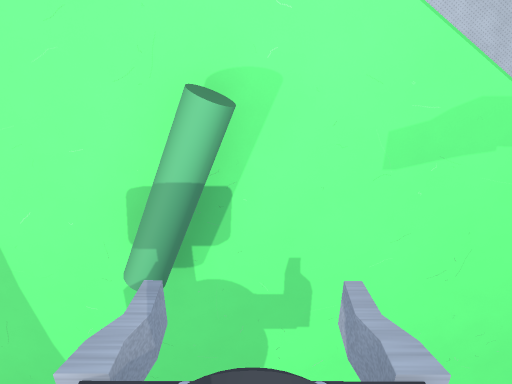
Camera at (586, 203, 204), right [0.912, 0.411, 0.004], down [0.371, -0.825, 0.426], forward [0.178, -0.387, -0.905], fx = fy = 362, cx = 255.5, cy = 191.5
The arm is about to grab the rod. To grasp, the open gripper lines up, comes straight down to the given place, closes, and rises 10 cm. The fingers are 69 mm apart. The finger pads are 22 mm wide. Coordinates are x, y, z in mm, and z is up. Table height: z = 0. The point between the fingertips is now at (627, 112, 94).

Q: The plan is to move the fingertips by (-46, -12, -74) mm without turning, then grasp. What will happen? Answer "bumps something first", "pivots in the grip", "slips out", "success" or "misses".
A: slips out
